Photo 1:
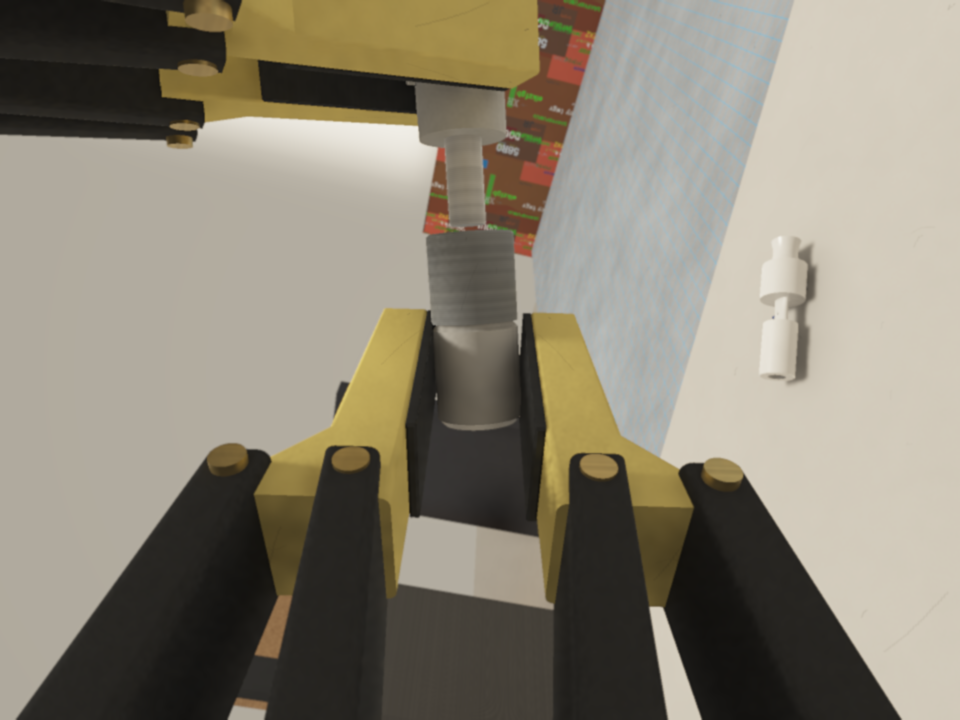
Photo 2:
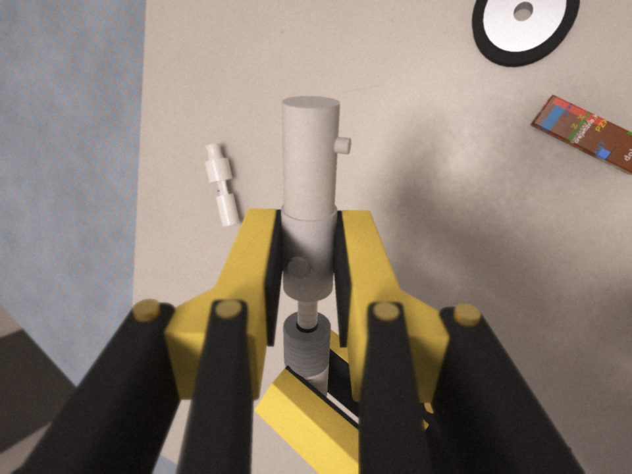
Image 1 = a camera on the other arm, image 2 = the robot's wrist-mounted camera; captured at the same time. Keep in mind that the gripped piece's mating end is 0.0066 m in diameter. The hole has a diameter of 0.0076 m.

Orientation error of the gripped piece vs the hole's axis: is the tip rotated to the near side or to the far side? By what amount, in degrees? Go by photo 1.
0°
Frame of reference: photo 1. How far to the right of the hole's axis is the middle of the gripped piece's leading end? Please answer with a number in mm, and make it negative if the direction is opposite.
-0.2
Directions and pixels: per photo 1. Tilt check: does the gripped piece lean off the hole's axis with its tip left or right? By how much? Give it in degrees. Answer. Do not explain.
0°
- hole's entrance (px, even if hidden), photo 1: [469, 233]
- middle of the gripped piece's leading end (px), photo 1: [467, 225]
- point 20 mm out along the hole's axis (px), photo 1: [462, 118]
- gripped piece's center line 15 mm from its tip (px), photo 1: [462, 139]
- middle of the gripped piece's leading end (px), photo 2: [307, 322]
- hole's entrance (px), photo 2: [307, 325]
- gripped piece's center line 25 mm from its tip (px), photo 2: [308, 259]
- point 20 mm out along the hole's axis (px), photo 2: [307, 276]
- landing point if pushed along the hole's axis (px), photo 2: [307, 325]
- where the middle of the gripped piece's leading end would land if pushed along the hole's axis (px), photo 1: [468, 233]
